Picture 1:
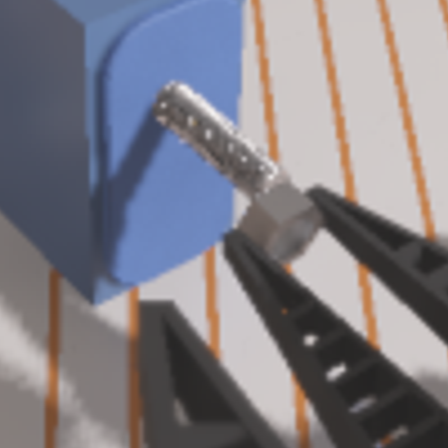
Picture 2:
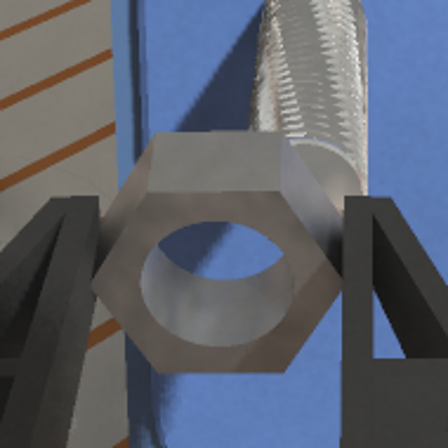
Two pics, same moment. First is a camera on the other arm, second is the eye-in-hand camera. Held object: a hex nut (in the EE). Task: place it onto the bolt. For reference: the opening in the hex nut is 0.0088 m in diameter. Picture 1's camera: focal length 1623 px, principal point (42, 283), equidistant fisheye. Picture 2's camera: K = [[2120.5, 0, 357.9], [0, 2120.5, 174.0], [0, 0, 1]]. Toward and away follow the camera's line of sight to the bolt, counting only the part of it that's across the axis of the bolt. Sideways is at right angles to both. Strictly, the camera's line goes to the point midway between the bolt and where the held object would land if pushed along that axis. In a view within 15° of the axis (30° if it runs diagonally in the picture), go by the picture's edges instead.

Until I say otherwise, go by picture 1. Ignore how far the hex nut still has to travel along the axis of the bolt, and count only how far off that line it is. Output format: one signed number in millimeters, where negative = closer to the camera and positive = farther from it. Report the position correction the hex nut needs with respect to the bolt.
3.1

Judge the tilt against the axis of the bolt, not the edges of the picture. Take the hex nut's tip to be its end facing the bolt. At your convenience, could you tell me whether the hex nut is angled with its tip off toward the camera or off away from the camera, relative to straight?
Toward

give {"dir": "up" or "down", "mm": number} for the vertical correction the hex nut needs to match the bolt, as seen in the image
{"dir": "up", "mm": 3.7}

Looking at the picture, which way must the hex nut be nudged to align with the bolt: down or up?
Up

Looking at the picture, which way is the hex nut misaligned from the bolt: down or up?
Down

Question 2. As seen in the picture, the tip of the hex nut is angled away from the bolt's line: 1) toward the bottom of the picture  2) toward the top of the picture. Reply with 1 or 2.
2

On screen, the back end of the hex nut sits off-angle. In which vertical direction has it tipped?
Down
